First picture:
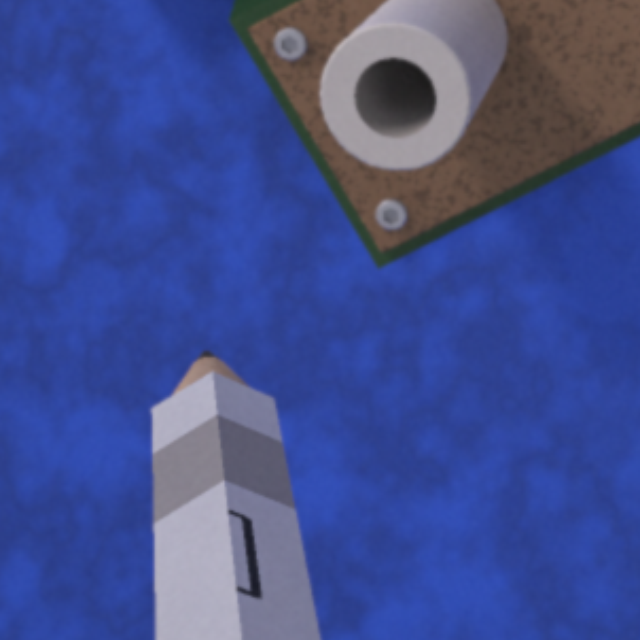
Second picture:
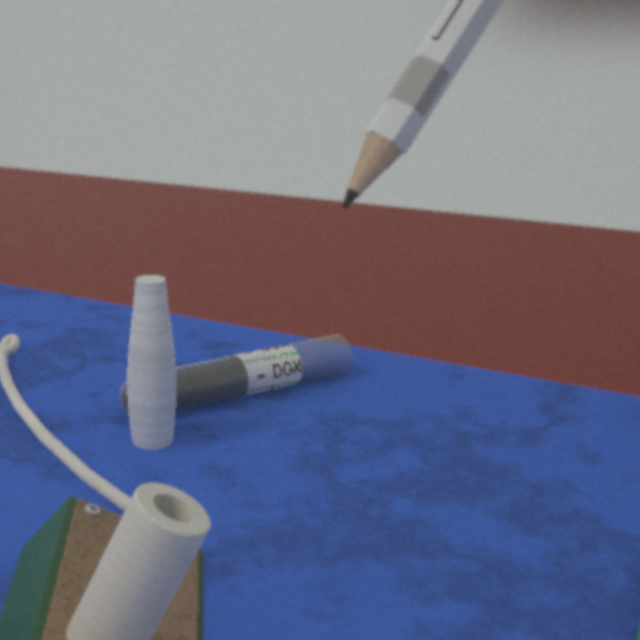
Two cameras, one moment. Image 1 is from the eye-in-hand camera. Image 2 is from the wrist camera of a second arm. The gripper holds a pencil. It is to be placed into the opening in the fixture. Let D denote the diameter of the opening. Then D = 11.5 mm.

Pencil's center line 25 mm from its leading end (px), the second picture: [404, 113]
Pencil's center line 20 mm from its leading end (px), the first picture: [216, 449]
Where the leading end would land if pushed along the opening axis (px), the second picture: [181, 517]
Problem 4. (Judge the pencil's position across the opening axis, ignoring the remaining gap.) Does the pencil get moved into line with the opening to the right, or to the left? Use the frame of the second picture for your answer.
left
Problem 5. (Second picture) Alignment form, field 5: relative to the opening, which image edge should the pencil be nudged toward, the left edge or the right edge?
Left edge
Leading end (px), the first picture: [206, 356]
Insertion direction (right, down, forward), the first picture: [0.00, -0.27, 0.96]
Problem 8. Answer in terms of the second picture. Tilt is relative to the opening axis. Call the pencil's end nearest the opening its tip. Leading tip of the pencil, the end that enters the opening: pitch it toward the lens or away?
Away
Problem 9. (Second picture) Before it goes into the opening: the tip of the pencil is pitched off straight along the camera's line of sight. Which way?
Toward the lens
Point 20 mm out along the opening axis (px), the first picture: [367, 132]
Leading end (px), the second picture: [343, 207]
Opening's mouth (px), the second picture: [173, 507]
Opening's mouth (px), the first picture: [395, 98]
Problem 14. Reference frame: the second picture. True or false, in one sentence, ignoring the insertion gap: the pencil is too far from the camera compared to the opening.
False, it is not too far from the camera.
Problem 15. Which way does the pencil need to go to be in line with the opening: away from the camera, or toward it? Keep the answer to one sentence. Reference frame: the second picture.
It needs to go away from the camera.
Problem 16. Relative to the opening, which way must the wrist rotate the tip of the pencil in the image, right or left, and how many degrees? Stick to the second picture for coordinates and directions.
Right, 5 degrees
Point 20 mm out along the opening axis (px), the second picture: [206, 443]
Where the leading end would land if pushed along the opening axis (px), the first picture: [385, 122]
